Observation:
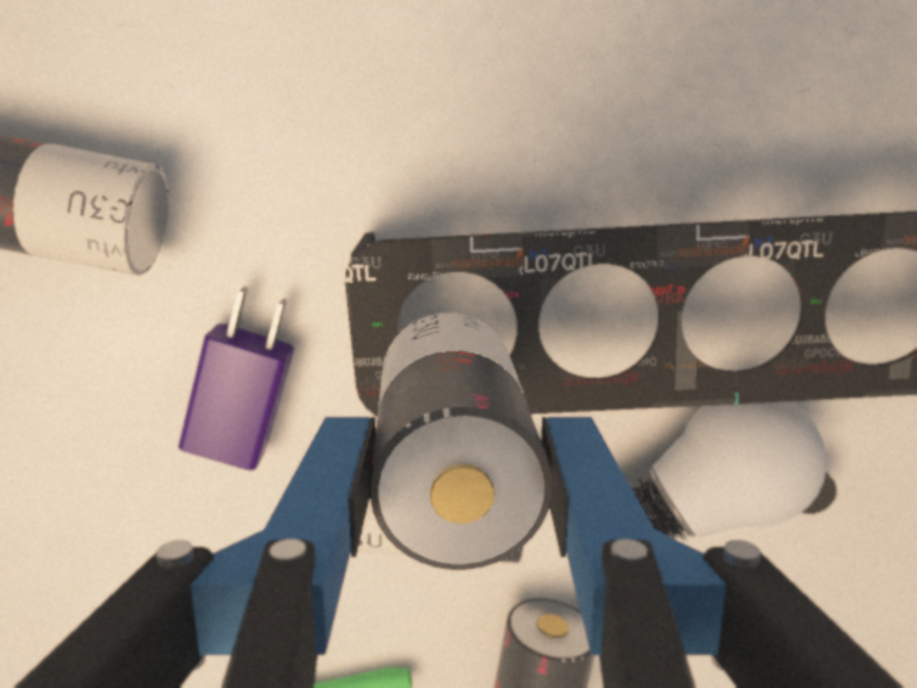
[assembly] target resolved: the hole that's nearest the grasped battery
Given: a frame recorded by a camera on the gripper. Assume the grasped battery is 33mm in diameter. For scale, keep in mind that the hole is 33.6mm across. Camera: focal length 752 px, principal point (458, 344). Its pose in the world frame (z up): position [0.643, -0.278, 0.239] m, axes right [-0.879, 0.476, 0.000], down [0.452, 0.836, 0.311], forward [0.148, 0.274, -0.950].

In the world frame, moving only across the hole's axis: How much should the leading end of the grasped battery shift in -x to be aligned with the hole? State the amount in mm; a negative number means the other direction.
+4.7

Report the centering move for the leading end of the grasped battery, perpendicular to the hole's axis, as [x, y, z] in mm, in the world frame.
[-4.7, -3.5, 0.0]

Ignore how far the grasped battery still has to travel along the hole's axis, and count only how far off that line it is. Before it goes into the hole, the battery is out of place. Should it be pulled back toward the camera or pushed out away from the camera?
Pulled back

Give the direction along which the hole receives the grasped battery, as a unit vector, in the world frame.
[0.00, 0.00, -1.00]

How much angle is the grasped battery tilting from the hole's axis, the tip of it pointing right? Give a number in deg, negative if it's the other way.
-3

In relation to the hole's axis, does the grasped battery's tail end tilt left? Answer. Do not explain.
No
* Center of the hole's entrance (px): (457, 331)
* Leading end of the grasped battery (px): (447, 374)
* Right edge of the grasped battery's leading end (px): (511, 374)
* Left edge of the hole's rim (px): (397, 329)
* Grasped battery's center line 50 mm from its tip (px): (458, 464)
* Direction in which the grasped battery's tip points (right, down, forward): [-0.06, -0.31, 0.95]
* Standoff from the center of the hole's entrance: 20.4 mm
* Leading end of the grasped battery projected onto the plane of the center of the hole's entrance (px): (448, 349)
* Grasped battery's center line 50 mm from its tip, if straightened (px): (443, 464)
